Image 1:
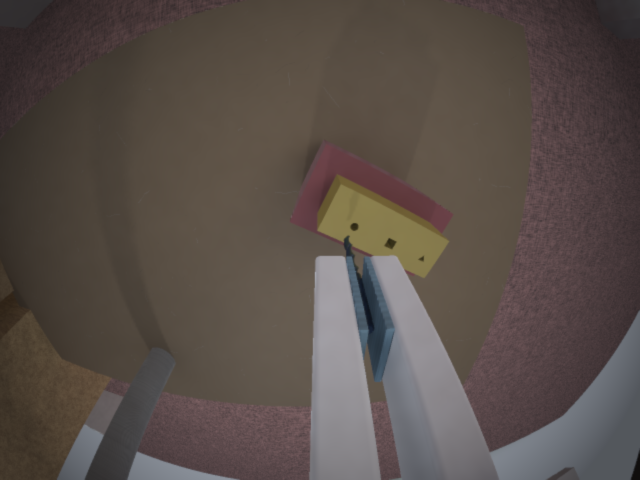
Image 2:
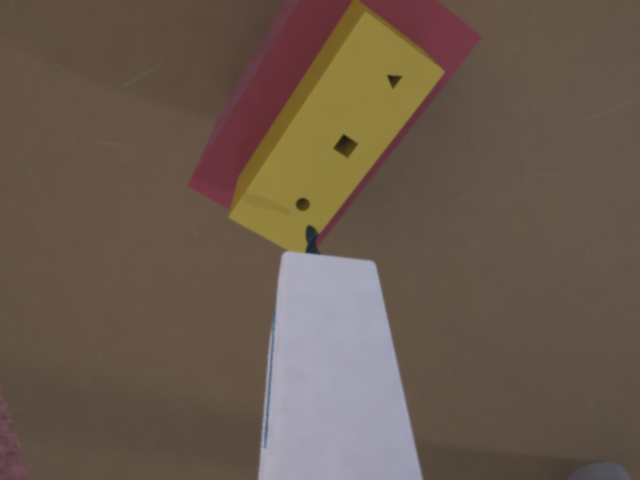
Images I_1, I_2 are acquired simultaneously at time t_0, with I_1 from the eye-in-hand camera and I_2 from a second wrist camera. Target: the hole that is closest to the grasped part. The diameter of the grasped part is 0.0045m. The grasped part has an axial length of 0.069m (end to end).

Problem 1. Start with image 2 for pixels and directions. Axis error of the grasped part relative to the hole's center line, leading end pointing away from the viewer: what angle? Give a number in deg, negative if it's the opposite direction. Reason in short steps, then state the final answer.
If it were straight, the grasped part would be seen about 30° from end-on
It's seen about 30° from end-on
Its back end leans 30 - 30 = 0°
Final answer: 0
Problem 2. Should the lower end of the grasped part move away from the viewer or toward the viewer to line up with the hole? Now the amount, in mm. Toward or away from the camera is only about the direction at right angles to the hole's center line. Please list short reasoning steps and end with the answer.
Image 2: leading end at (312, 229), hole at (302, 204)
Image 1: leading end at (346, 238), hole at (354, 226)
Let g be the gap along the axis, d the offset away from image 2's camera, and s the offset to the right in image 2
s ≈ 2.9 mm
In image 2 it looks 8.1 mm out along the axis: 0.45 g + 0.89 d - 0.02 s = 8.1
In image 1 it looks -5.9 mm across the axis (right is positive): -0.98 d - 0.2 s = -5.9
Solving: g = 7.4 mm, d = 5.4 mm
Final answer: Toward, 5.4 mm
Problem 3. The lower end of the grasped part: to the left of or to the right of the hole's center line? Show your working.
Leading end at (312, 229), hole at (302, 204)
Gap along the axis ≈ 7.3 mm
Pushed straight in, it lands at (311, 218)
Its miss has a component of 8.9 px to the right
Scale that way ≈ 3.04 px/mm
Offset = 8.9 / 3.04 = 2.9 mm
Final answer: Right
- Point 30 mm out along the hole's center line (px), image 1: (362, 251)
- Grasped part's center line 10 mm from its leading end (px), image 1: (348, 246)
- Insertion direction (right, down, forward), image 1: [0.00, -0.40, 0.91]
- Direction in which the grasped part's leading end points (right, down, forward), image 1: [0.00, -0.40, 0.91]
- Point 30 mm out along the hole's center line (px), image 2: (302, 253)
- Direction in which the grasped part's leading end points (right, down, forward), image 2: [-0.03, -0.51, 0.86]
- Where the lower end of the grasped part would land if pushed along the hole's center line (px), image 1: (345, 233)
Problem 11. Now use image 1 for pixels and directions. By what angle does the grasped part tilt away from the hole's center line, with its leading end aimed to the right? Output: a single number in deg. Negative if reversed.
0
